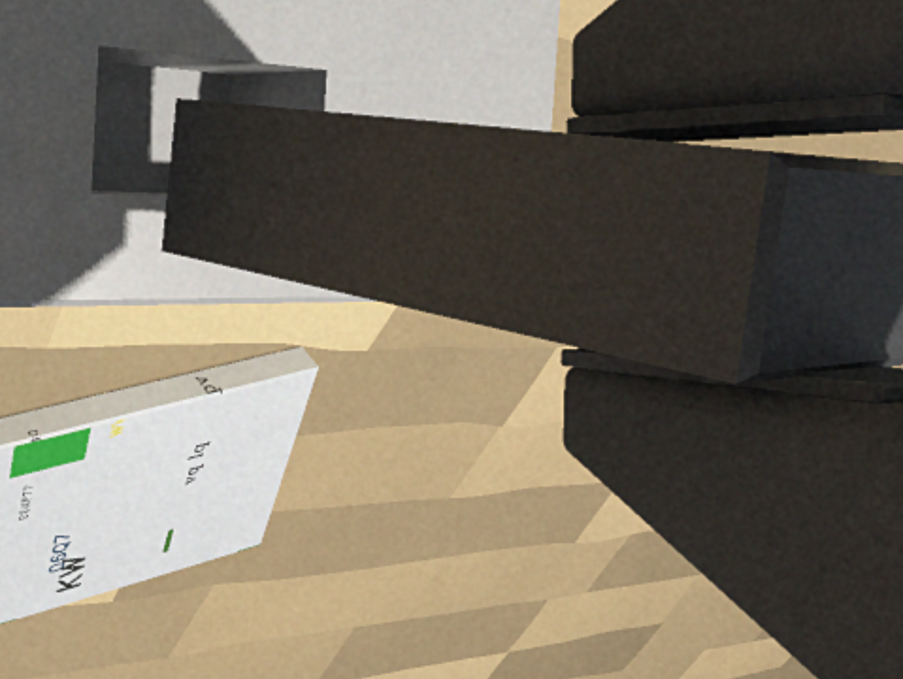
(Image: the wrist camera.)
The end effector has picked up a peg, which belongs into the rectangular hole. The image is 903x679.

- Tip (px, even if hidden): [279, 179]
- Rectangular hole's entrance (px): [215, 128]
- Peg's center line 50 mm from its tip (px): [779, 254]
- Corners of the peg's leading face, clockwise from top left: [176, 107], [382, 124], [368, 242], [163, 241]
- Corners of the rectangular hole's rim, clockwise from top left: [98, 45], [327, 69], [319, 202], [91, 193]
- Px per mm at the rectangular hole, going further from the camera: 7.2
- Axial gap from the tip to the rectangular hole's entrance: 13 mm
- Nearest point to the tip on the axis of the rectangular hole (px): [298, 128]
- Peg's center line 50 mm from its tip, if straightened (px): [756, 203]
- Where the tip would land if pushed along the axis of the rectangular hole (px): [197, 175]

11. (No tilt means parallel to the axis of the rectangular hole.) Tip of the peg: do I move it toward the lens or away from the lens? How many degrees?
Away from the lens, 4.2°

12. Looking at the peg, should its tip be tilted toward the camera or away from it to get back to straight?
away

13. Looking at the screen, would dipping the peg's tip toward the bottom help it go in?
Yes

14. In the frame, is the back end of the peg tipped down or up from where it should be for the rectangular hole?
down

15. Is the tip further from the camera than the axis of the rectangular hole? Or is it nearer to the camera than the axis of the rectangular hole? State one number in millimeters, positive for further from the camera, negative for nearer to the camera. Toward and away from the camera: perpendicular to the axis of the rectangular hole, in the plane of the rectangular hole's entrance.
-2

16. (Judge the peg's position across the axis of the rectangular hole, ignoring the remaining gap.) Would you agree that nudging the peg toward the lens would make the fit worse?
Yes

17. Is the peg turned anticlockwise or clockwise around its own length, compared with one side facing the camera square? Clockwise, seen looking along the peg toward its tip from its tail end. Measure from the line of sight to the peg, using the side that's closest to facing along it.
Anticlockwise
